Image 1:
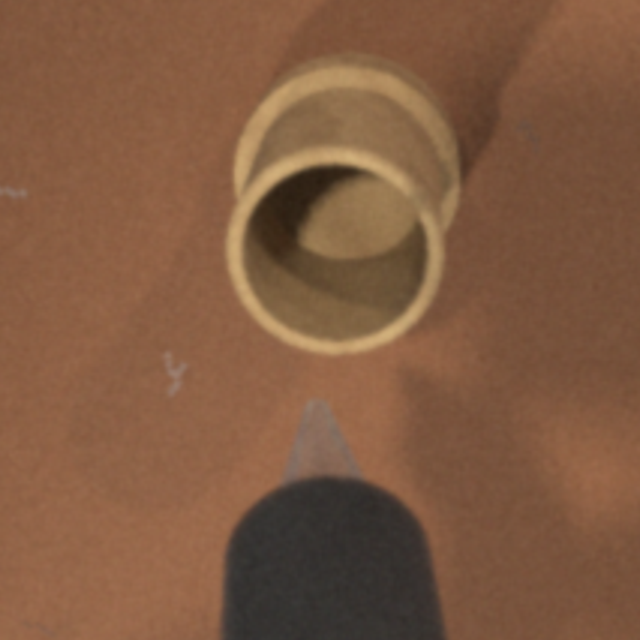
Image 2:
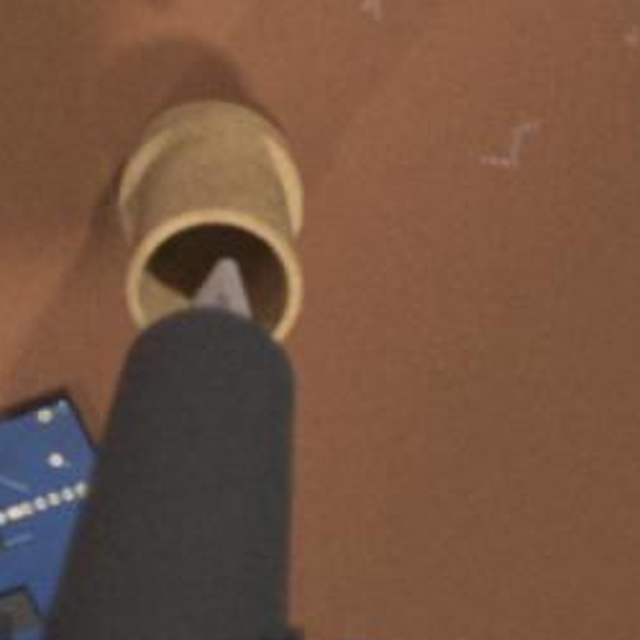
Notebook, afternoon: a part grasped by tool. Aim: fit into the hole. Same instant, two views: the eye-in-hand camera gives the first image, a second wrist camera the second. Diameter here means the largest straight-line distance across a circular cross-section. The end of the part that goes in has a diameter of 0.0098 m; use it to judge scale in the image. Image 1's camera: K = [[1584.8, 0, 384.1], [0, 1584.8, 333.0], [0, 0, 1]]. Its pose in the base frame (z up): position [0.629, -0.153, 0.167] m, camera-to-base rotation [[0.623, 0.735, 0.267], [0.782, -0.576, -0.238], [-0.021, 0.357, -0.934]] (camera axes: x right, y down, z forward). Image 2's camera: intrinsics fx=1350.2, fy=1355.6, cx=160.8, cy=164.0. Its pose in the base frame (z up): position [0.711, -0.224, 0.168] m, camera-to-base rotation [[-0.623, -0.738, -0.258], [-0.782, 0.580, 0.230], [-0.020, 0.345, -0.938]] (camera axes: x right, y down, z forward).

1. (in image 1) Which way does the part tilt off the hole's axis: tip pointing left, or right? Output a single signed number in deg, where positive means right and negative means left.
-5
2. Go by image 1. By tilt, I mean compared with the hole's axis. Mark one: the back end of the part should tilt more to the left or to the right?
left
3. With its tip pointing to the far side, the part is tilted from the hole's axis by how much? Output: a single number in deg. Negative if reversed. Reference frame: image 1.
-1
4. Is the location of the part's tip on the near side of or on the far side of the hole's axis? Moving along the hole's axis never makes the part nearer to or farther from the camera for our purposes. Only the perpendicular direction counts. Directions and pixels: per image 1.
far side
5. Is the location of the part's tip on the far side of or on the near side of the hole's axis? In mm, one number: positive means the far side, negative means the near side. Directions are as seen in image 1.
9.1
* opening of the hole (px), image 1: x=335, y=254
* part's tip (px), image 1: x=317, y=409
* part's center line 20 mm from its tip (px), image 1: x=325, y=529
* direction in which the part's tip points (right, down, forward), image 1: [-0.07, -0.39, 0.92]
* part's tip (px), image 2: x=226, y=268
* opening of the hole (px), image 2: x=214, y=292
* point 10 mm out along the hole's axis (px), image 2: x=215, y=334
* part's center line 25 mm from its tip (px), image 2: x=207, y=387
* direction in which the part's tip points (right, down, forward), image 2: [0.11, -0.31, 0.94]
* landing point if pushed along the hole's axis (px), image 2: x=223, y=215
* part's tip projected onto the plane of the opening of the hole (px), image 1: x=326, y=349
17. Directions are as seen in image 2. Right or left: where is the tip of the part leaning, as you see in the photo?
right
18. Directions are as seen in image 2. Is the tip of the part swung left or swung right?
It's swung right.
